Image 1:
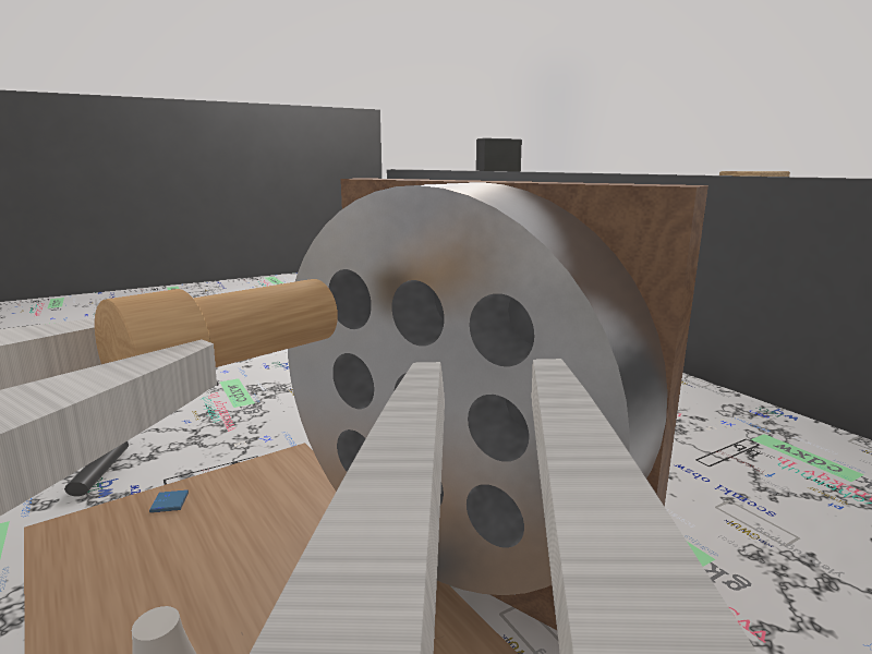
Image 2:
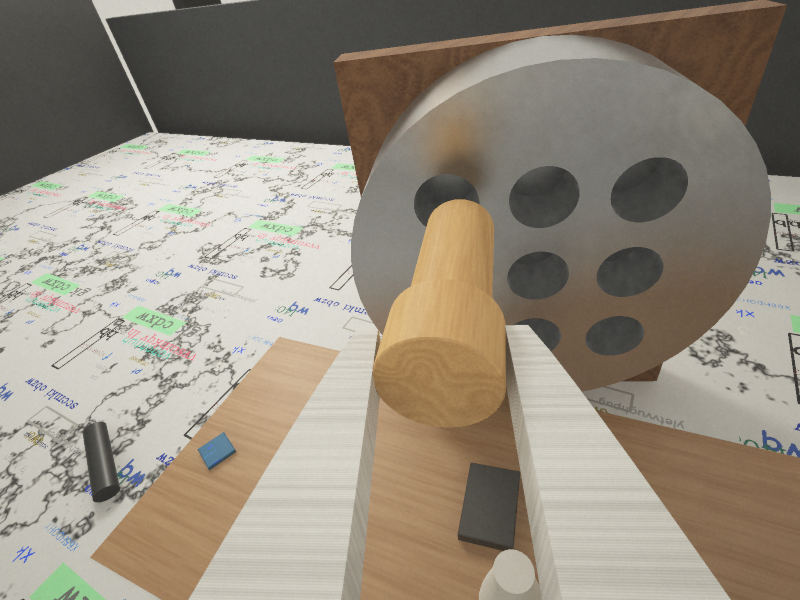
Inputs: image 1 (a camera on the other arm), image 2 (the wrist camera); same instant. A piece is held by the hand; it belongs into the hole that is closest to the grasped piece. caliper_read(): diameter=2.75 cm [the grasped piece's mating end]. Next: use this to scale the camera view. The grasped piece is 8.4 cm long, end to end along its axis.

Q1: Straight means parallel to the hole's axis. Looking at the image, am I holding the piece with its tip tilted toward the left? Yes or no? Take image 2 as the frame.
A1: No
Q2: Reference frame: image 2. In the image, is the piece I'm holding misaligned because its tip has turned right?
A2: Yes
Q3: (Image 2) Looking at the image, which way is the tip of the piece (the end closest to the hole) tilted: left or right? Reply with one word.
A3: right
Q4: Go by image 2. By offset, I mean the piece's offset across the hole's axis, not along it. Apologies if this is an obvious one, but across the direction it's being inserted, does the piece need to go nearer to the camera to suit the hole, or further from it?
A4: further
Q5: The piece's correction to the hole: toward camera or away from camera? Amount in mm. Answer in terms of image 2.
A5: Away from camera, 2.0 mm.
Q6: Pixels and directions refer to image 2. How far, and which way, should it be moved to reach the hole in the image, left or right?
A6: 6.4 mm left
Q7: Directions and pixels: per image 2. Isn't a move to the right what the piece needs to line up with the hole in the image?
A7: No
